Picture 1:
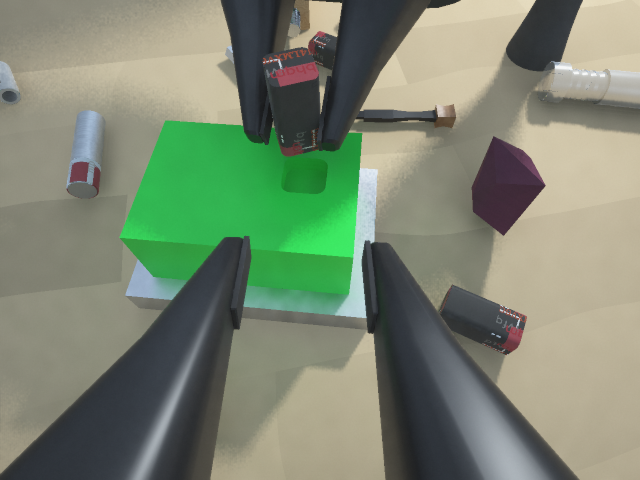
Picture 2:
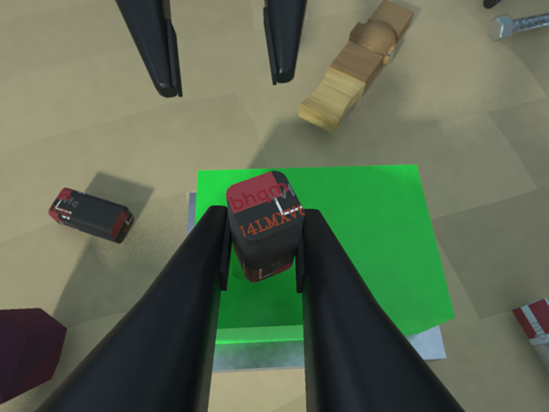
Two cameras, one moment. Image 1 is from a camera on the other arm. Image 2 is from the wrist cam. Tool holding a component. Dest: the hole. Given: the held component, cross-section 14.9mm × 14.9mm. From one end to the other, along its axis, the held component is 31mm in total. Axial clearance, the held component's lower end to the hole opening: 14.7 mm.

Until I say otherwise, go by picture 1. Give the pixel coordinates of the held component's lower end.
[298, 138]
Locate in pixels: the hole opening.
[304, 175]
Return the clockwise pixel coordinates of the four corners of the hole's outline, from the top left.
[285, 156], [328, 159], [324, 194], [279, 191]
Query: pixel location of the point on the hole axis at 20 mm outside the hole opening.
[301, 138]
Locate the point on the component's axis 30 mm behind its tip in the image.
[290, 68]
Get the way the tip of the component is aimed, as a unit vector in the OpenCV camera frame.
[0.04, 0.47, 0.88]
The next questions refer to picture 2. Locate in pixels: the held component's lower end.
[263, 253]
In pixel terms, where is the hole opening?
[256, 254]
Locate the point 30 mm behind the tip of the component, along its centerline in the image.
[264, 205]
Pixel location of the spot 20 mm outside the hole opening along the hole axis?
[254, 230]
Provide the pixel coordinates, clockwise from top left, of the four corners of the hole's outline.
[230, 231], [280, 229], [283, 278], [230, 280]
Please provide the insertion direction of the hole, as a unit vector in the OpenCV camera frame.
[-0.03, 0.45, 0.89]
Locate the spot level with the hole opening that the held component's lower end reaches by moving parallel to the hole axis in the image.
[263, 268]
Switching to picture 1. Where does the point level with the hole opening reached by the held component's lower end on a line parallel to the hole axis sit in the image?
[300, 164]
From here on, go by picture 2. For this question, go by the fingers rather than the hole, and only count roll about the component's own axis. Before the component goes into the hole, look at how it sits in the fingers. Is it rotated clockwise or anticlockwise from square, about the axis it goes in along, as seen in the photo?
It's rotated anticlockwise from square.
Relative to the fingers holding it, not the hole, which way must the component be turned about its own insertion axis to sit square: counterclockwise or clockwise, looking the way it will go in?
Clockwise
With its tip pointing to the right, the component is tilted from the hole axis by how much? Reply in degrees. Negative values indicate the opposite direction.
-1
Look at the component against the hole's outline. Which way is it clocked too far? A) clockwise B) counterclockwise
B
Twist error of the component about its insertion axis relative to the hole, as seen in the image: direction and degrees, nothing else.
counterclockwise 21°
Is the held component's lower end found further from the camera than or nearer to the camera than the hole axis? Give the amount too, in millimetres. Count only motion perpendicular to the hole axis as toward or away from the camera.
Nearer, 5 mm
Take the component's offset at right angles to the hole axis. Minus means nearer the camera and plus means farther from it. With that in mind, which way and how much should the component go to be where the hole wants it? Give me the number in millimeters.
+5 mm
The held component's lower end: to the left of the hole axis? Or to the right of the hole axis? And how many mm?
Right, 2 mm
